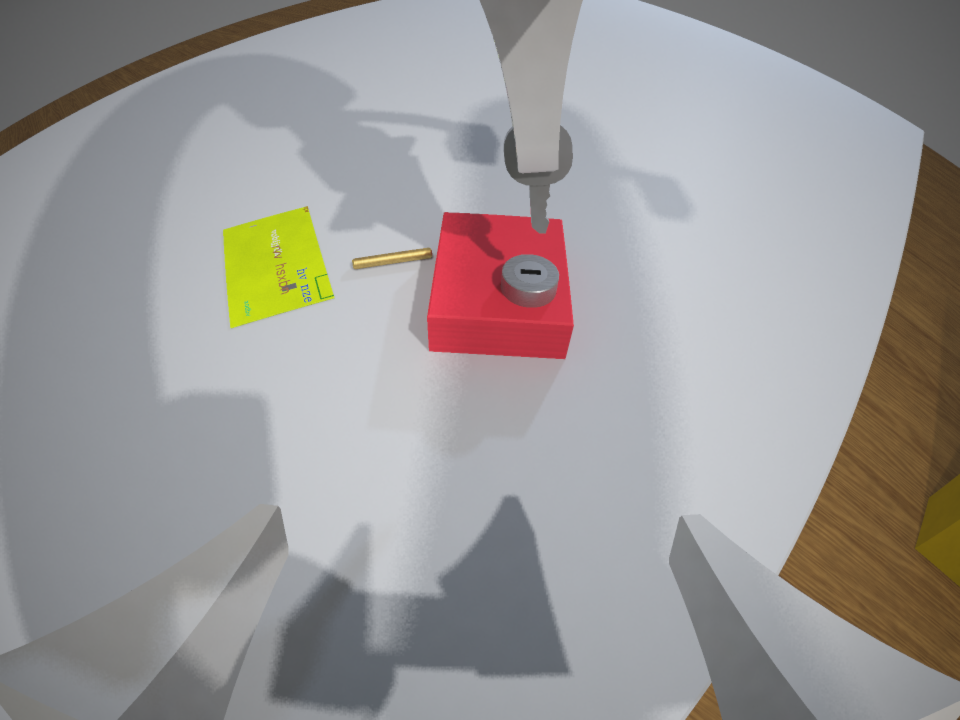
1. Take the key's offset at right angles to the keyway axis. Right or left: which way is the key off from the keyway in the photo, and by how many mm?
Right, 2.3 mm

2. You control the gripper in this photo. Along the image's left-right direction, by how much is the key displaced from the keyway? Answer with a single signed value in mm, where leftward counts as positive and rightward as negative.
-2.3 mm

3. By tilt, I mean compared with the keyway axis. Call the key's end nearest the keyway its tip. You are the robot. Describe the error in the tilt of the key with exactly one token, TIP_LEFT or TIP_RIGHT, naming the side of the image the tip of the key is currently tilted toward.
TIP_RIGHT

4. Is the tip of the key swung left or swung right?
It's swung right.

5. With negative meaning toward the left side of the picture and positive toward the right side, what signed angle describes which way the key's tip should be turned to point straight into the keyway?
-10°

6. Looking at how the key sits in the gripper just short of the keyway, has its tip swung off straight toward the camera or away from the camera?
Its tip has swung 11° toward the camera.

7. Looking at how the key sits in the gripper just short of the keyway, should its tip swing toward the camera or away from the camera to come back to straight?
Its tip should swing 11° away from the camera.

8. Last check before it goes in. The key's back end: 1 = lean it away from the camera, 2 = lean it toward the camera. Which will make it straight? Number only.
2
